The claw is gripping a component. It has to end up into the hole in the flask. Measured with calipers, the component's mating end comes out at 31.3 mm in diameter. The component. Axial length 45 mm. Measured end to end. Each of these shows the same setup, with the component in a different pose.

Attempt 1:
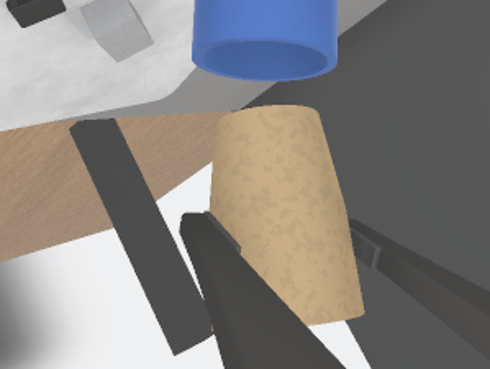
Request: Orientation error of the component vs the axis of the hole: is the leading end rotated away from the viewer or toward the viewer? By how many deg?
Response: Away, 4 degrees

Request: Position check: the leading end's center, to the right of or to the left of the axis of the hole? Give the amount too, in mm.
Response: Right, 0.9 mm

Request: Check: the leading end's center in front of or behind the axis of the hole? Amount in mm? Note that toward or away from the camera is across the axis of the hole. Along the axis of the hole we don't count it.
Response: In front, 1.9 mm
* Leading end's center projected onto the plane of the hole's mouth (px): [268, 60]
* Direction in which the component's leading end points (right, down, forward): [-0.10, -0.96, 0.27]

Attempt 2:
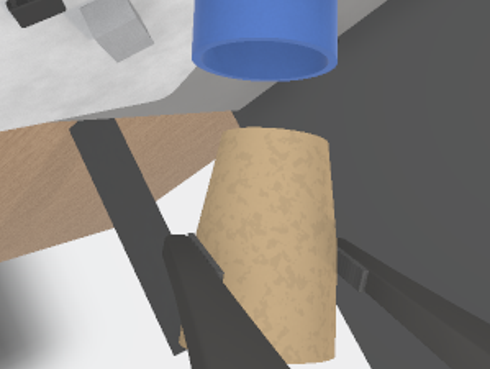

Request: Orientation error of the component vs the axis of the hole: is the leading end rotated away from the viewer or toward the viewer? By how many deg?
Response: Away, 2 degrees

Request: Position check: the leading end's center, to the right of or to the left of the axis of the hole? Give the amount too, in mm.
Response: Right, 2.9 mm

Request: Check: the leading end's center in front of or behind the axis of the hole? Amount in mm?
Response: In front, 4.5 mm
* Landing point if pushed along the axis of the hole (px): [276, 56]
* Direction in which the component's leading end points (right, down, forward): [0.08, -0.97, 0.24]

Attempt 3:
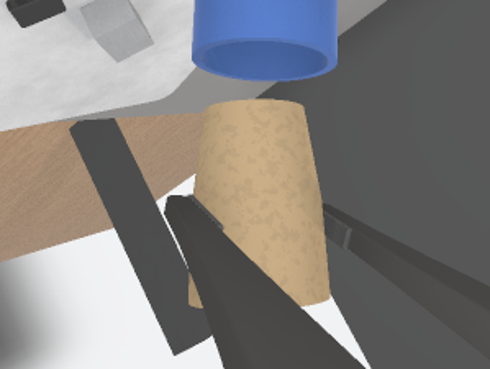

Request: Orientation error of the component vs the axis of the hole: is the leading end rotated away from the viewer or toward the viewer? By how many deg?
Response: Toward, 1 degree

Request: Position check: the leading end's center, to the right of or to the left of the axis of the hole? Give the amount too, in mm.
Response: Left, 2.3 mm

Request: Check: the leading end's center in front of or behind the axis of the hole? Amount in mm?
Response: Behind, 3.4 mm
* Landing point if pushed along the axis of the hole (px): [255, 65]
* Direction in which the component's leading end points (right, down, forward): [-0.03, -0.98, 0.18]

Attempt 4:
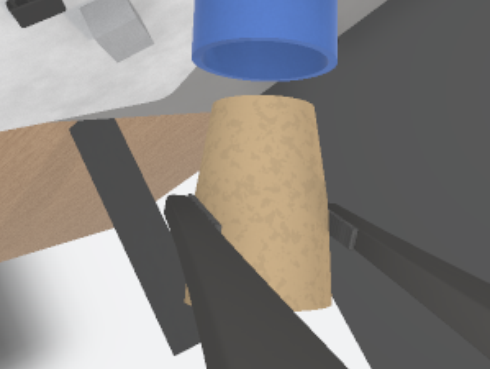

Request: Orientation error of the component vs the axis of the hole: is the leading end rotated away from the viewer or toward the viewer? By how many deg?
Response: 0 degrees

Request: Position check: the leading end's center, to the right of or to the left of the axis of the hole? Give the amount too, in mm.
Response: 0.0 mm

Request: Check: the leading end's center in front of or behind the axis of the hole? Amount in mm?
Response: 0.0 mm
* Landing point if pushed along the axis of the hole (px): [264, 62]
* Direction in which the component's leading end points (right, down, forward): [0.02, -0.98, 0.21]

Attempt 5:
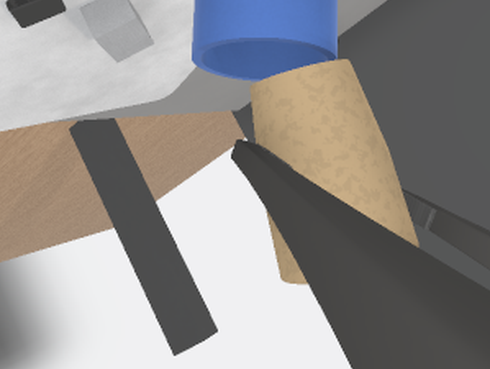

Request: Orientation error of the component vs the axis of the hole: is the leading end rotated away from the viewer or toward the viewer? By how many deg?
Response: Toward, 9 degrees

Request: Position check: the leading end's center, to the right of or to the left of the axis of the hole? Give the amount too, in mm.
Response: Right, 8.6 mm

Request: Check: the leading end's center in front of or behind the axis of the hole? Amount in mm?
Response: In front, 3.3 mm
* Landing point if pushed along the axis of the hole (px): [299, 58]
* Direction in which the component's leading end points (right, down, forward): [-0.25, -0.97, 0.06]

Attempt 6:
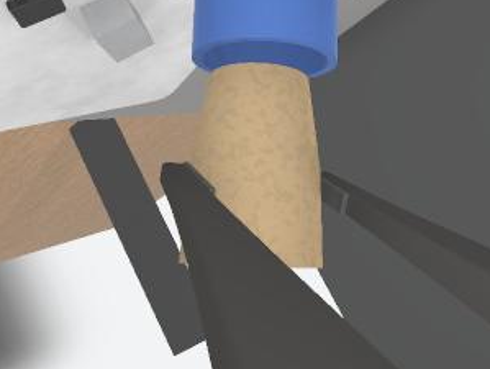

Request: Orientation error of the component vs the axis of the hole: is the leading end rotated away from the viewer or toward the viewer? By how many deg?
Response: Away, 2 degrees

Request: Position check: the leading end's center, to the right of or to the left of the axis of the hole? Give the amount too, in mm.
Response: Left, 1.2 mm

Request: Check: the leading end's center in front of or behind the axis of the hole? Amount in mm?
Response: Behind, 3.0 mm
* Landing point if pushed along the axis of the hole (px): [259, 65]
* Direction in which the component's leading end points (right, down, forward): [0.04, -0.97, 0.24]
